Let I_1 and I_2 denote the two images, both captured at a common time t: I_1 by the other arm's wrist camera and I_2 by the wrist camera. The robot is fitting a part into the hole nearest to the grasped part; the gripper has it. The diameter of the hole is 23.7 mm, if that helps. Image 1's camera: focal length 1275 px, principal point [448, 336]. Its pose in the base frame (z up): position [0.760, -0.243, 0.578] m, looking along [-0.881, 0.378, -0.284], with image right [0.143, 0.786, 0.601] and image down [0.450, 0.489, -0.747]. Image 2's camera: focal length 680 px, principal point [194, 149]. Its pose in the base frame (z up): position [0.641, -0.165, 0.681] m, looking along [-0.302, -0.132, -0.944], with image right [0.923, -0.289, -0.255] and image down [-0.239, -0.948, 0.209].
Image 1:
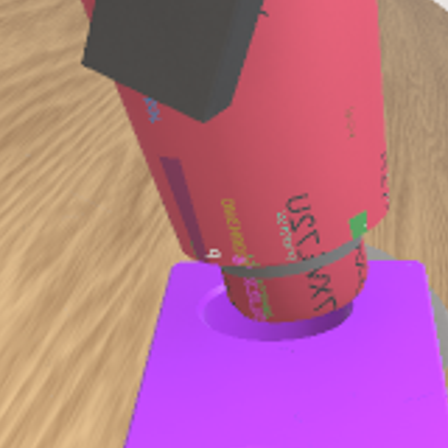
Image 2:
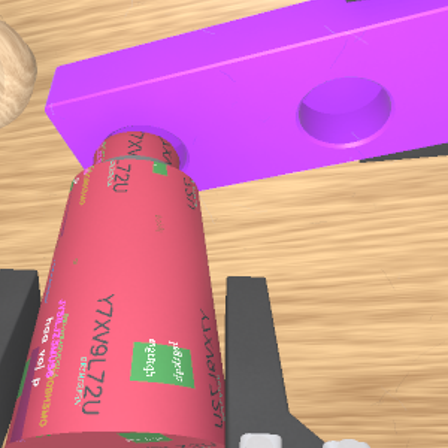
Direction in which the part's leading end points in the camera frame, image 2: [0.00, -0.83, 0.55]
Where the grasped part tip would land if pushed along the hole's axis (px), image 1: [301, 304]
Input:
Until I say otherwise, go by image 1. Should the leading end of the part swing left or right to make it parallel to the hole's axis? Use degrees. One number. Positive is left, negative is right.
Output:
10
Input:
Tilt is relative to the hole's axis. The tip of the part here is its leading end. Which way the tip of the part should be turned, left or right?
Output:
It should be turned to the left.
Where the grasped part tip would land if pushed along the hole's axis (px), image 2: [137, 147]
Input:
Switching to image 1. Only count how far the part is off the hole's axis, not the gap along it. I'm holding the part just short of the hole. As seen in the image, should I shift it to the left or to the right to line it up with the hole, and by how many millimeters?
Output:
To the left, 4.2 mm
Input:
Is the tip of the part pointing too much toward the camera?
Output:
Yes
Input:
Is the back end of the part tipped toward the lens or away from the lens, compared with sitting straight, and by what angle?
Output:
Away from the lens, 2°
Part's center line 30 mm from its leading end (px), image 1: [261, 117]
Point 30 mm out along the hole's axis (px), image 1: [269, 129]
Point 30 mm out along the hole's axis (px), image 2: [133, 245]
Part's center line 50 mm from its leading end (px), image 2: [127, 332]
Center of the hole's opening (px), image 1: [275, 305]
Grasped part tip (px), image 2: [137, 153]
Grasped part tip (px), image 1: [301, 293]
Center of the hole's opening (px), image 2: [144, 157]
